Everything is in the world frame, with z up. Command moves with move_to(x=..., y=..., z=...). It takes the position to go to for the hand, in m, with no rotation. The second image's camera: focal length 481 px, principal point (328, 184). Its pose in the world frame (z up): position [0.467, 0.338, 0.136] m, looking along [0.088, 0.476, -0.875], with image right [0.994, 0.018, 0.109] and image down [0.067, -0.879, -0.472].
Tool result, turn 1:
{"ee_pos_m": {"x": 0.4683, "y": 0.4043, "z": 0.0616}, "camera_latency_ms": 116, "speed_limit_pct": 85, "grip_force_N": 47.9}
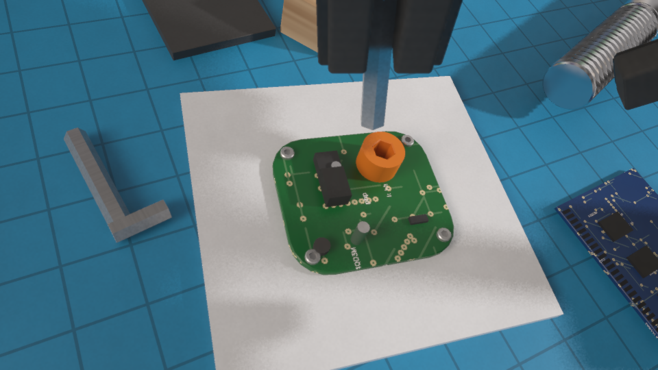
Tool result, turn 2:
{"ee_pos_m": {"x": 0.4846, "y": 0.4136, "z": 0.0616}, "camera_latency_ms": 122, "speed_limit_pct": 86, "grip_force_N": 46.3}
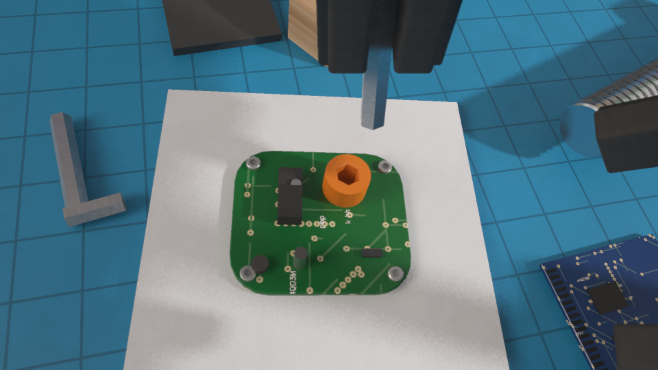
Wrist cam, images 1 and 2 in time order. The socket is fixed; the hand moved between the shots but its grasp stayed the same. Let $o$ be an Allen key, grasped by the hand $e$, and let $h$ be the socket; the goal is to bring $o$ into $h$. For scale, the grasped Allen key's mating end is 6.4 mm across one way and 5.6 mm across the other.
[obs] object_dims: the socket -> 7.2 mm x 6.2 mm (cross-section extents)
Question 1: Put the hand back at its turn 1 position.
move_to(x=0.4683, y=0.4043, z=0.0616)

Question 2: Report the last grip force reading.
46.3 N

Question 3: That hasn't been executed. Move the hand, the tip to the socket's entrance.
move_to(x=0.4825, y=0.4141, z=0.0350)
